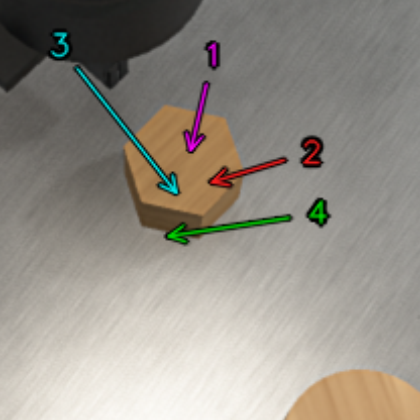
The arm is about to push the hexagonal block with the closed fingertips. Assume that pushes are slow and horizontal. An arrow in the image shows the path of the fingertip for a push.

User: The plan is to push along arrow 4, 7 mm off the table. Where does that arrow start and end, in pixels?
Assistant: From (289, 217) to (168, 236)

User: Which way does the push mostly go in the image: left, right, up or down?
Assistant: left

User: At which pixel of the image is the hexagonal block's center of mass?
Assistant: (182, 172)

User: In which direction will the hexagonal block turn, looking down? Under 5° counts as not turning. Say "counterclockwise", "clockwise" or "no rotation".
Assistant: clockwise
